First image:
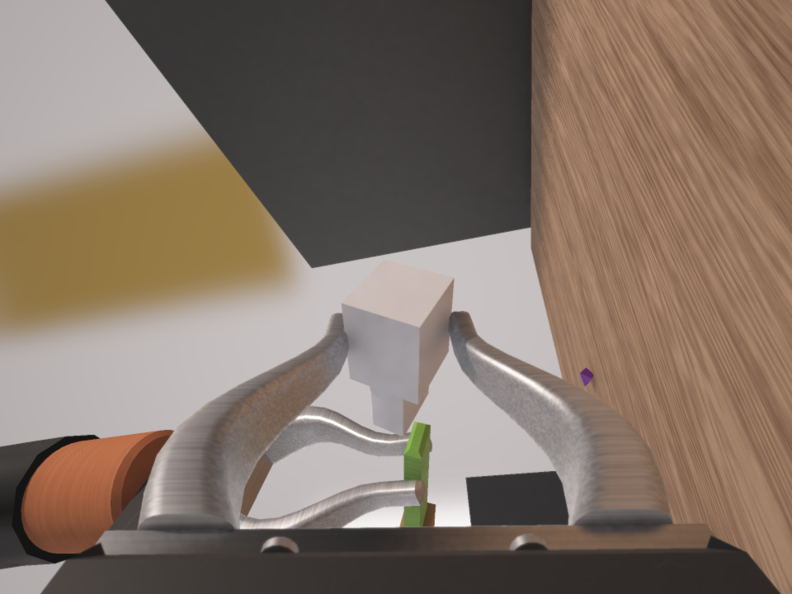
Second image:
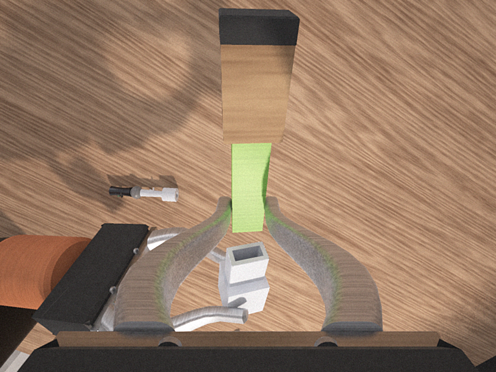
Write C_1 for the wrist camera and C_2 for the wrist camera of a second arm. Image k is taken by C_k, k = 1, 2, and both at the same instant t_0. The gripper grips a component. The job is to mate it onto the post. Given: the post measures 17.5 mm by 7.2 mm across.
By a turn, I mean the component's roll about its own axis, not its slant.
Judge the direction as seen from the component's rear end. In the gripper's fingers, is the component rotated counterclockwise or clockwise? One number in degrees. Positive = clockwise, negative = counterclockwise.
+27
